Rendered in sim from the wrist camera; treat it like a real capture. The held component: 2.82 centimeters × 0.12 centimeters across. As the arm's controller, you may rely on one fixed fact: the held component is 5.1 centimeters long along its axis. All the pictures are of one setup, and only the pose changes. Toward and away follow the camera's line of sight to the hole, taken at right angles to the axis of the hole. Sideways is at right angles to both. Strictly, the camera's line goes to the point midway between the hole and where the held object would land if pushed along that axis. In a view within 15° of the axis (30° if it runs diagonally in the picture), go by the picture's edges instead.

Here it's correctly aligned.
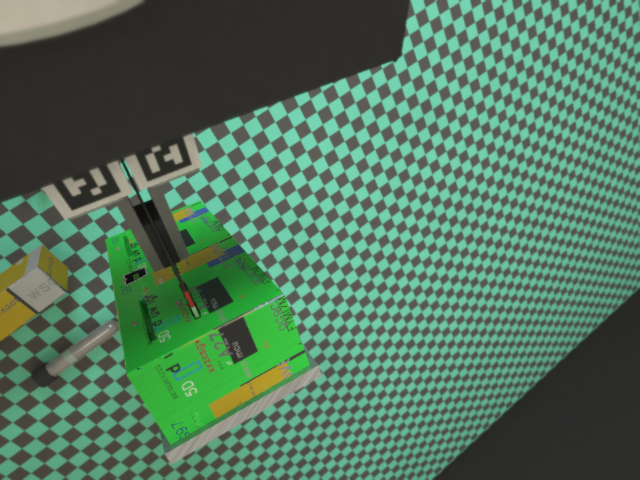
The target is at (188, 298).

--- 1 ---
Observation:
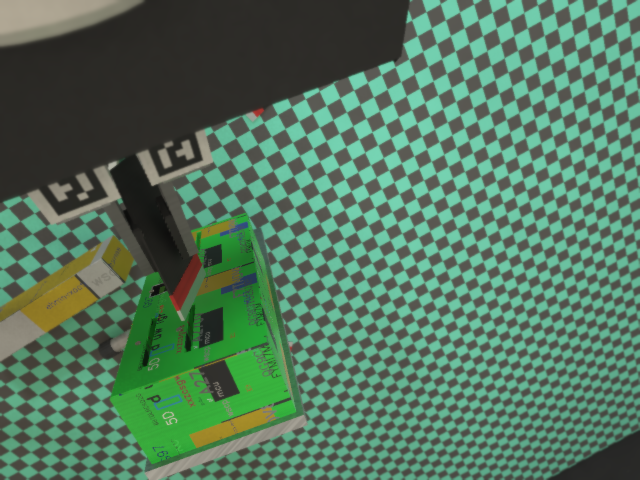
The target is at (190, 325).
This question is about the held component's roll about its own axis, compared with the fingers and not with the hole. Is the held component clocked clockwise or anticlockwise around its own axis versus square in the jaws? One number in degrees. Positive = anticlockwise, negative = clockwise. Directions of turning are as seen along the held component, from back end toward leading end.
-28
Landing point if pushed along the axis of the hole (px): (206, 320)

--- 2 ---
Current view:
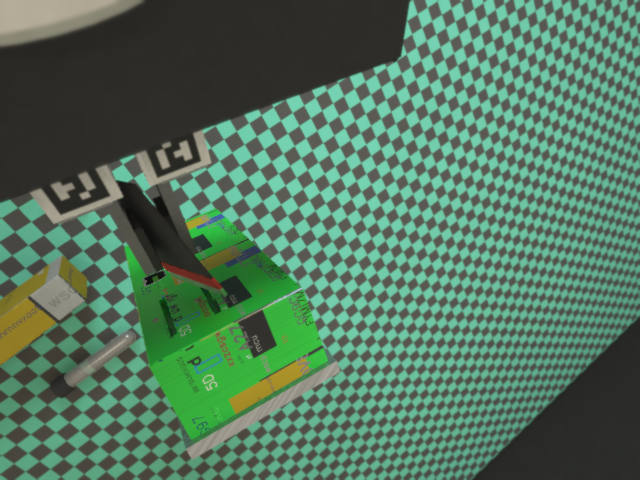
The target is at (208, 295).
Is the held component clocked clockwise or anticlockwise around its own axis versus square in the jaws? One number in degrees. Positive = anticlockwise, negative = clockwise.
28
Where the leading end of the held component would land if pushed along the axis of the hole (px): (202, 292)

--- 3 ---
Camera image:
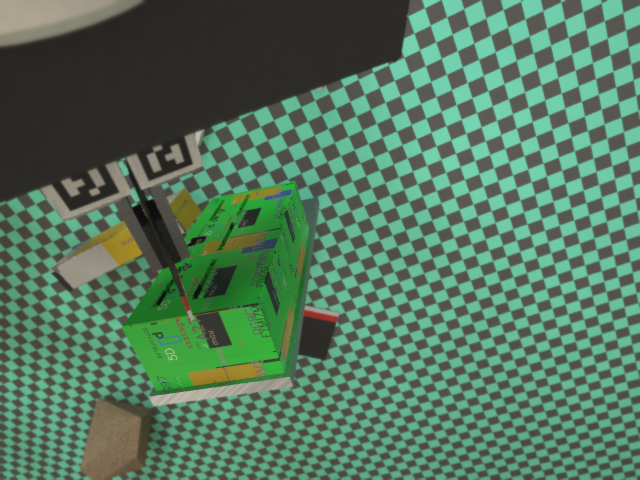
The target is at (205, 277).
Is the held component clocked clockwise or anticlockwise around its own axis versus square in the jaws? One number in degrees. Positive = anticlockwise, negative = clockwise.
-4
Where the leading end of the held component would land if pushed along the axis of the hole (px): (189, 307)

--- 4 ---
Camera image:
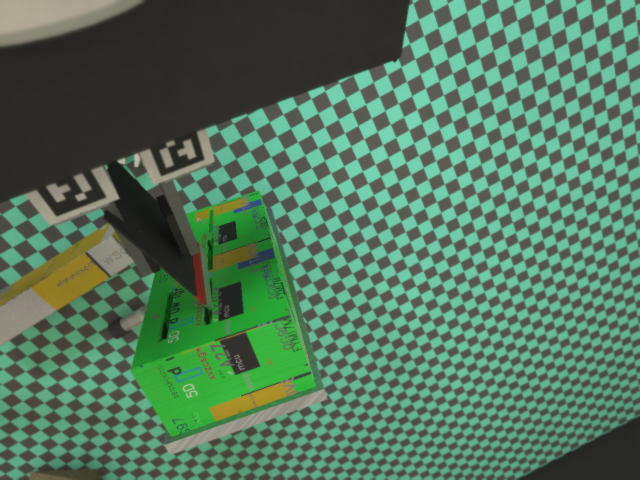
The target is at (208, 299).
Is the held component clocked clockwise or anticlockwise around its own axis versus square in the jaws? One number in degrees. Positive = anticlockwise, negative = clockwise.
-16
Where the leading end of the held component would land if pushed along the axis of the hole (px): (212, 290)

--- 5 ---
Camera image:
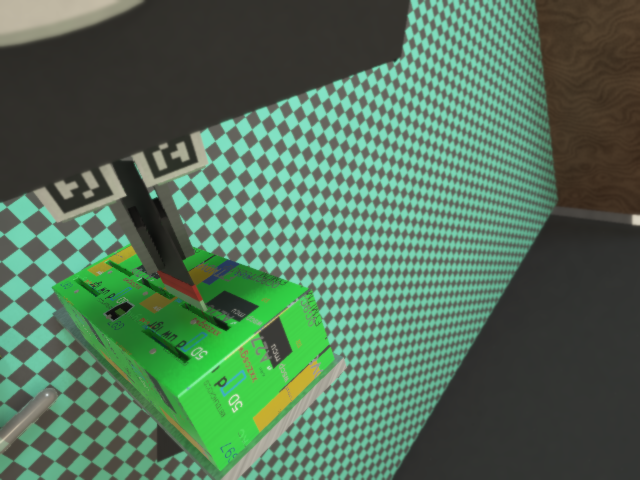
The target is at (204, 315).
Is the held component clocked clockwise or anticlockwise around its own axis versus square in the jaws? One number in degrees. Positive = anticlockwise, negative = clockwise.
17
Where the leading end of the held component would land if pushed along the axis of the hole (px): (188, 304)
